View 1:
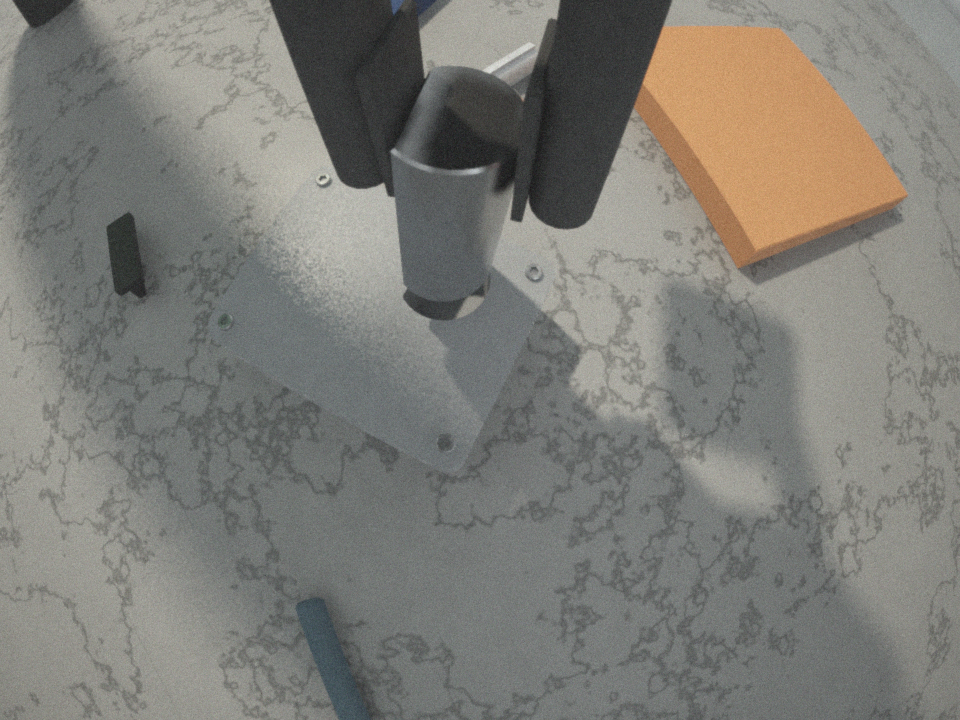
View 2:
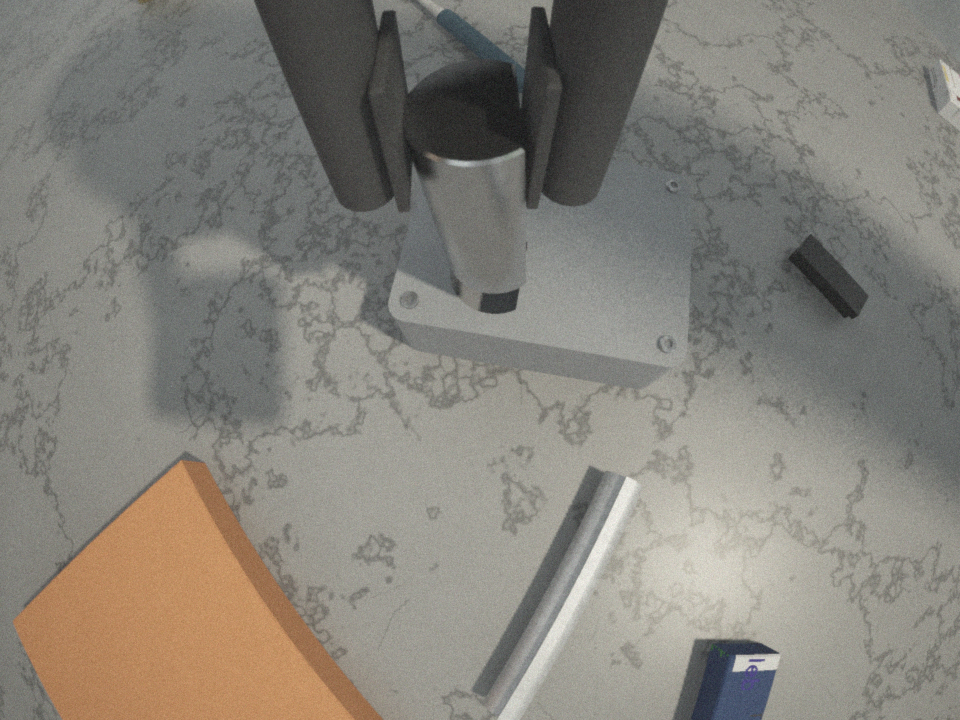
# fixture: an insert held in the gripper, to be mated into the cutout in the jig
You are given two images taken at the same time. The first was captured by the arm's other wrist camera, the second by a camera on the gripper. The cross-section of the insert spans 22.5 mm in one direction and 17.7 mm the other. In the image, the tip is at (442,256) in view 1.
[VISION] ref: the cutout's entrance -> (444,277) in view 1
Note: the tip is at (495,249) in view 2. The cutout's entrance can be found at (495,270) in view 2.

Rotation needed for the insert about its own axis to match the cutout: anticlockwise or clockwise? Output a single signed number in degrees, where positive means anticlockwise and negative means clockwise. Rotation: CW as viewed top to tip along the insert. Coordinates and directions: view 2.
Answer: -12

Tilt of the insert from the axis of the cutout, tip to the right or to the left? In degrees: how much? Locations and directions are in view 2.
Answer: Right, 3°

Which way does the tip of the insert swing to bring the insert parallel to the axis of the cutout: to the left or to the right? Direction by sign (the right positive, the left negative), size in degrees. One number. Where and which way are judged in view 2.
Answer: -3

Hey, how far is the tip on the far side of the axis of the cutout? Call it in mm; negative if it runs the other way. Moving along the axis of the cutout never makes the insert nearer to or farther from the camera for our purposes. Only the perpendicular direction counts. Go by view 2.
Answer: 0.2
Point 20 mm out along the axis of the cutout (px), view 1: (443,236)
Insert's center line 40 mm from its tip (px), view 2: (479,134)
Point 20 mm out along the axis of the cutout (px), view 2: (494,231)
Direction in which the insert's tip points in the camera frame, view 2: [0.09, 0.25, 0.96]
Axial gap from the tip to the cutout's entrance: 11.3 mm
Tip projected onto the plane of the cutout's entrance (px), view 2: (495,269)
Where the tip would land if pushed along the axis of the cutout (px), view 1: (443,277)
